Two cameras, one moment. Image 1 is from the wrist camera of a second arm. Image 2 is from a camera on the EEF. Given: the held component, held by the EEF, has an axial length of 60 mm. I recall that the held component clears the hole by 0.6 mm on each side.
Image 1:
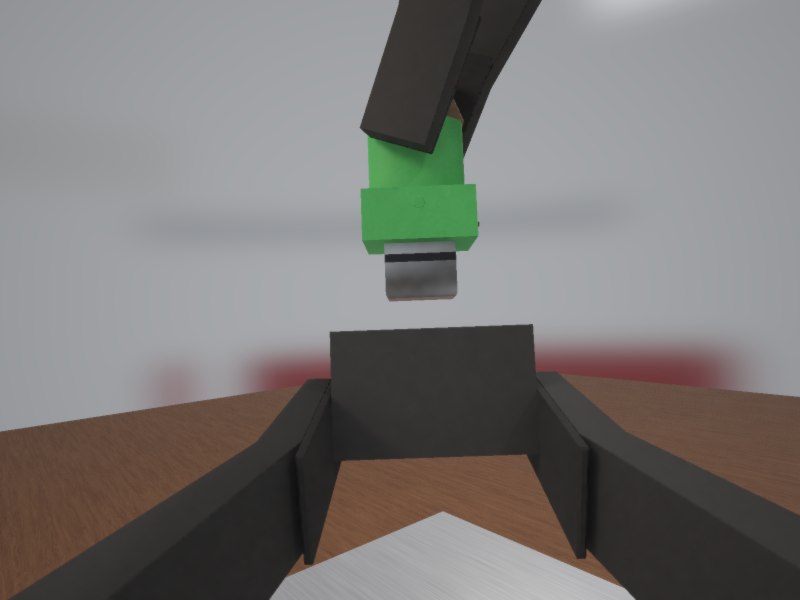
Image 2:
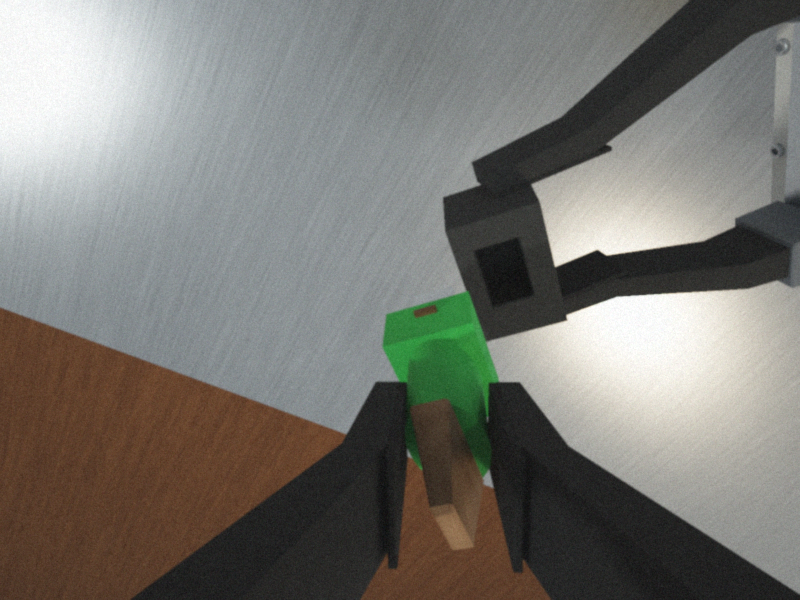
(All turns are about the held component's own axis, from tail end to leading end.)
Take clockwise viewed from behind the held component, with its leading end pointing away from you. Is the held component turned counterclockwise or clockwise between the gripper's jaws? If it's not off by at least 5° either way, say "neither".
Counterclockwise

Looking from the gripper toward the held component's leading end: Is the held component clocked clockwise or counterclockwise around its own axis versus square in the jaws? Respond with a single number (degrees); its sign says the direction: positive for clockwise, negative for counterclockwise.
-18.3
